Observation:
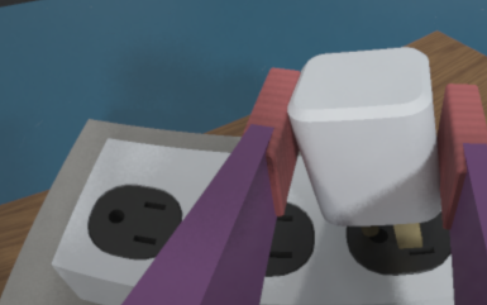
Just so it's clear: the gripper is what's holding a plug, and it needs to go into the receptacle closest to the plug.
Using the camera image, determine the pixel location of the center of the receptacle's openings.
(399, 234)
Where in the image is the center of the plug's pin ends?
(392, 229)
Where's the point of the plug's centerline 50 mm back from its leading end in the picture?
(361, 87)
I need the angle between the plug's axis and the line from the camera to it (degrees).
38°
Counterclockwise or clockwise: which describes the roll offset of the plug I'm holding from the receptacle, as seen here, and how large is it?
Clockwise, 8°.
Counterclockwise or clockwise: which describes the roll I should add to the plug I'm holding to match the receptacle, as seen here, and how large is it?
Counterclockwise, 8°.
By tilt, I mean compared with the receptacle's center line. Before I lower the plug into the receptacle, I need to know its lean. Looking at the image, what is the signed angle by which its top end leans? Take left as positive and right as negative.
12°
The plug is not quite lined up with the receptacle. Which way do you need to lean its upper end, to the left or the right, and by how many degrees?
To the right, 12°
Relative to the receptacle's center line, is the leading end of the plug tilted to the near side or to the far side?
near side
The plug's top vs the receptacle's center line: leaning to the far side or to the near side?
far side
